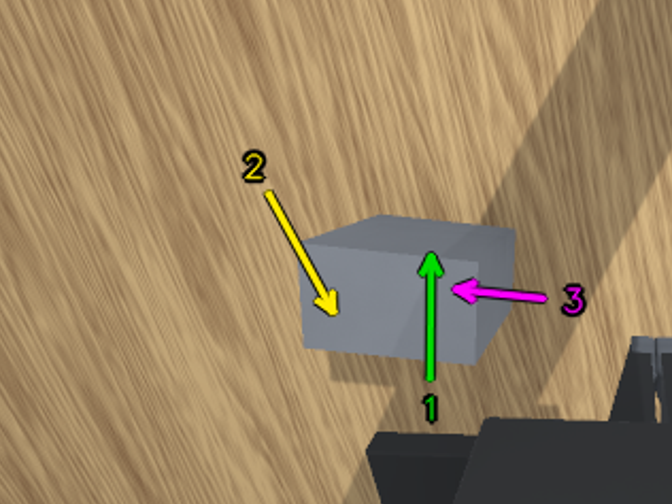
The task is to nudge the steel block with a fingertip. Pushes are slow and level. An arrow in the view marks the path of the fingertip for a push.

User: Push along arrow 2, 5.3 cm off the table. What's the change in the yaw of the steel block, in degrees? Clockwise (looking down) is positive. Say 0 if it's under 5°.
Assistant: -16
